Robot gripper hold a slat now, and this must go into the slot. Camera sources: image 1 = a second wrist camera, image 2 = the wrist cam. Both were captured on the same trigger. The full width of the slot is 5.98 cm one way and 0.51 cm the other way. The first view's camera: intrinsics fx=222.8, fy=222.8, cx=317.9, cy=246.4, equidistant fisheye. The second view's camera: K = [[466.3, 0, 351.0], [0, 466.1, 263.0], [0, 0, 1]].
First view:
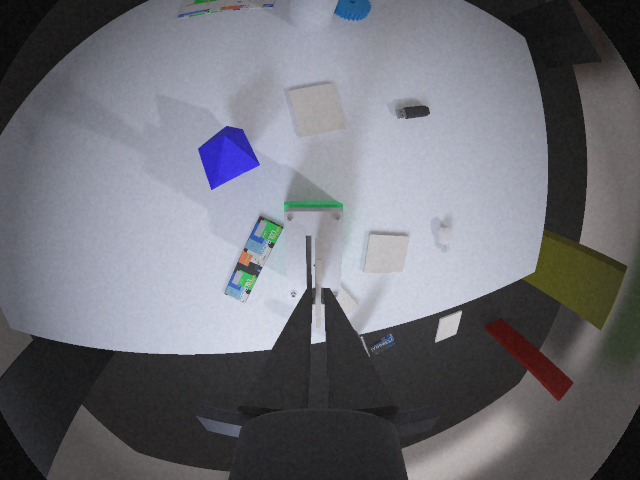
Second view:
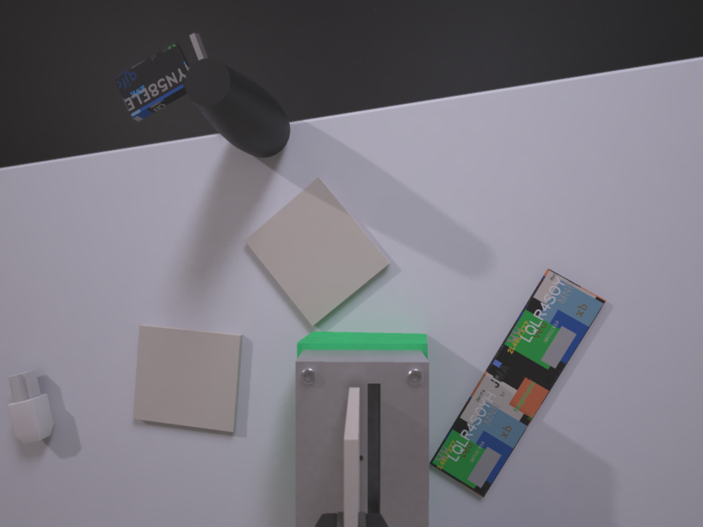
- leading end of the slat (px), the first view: (317, 267)
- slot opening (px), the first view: (308, 265)
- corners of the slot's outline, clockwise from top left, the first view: (305, 235), (311, 235), (311, 292), (306, 292)
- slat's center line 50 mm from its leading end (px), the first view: (318, 295)
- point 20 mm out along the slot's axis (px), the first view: (308, 274)
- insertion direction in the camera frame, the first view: [-0.02, -0.32, 0.95]
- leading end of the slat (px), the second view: (354, 462)
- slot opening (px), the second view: (374, 457)
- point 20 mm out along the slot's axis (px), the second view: (375, 481)
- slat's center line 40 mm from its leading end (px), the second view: (352, 518)
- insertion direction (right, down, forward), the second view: [0.02, 0.00, 1.00]
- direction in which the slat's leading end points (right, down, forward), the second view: [0.02, 0.00, 1.00]
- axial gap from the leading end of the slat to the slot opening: 5.0 mm
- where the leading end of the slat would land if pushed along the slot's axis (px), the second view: (354, 456)
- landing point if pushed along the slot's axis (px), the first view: (317, 265)

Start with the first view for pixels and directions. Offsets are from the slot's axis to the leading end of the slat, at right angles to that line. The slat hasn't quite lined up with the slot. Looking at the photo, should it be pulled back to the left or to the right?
It should be pulled back to the left.

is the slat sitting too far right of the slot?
yes

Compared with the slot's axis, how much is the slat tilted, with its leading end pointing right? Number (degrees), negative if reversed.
0

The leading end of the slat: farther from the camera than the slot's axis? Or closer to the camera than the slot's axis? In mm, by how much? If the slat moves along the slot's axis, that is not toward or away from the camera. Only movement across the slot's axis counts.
farther, 0.3 mm
